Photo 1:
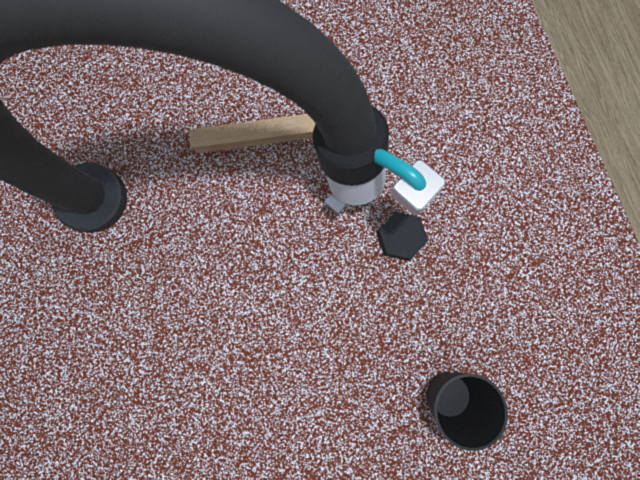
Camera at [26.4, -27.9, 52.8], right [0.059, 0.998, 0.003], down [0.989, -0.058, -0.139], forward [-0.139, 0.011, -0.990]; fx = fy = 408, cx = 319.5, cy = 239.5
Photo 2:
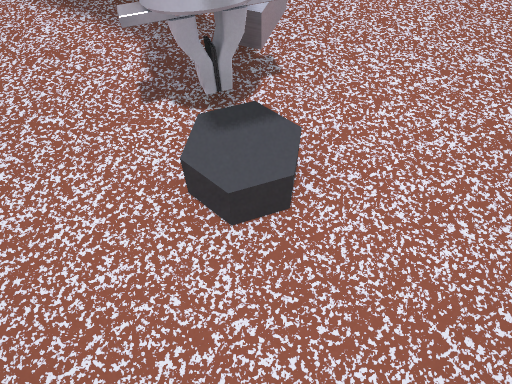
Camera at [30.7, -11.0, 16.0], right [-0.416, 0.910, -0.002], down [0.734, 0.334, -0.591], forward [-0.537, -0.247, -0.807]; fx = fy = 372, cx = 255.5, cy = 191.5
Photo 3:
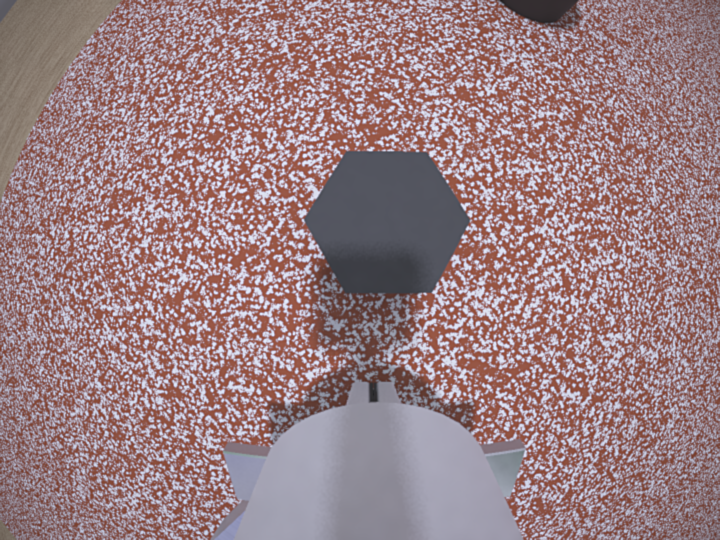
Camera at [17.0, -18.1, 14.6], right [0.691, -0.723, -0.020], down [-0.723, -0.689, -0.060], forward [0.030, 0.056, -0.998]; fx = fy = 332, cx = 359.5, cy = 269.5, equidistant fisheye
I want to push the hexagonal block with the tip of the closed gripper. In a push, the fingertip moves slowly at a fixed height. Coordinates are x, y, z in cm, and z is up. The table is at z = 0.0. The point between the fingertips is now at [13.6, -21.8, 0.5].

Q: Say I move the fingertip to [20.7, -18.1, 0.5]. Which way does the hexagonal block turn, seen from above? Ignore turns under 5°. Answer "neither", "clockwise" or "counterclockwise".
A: counterclockwise
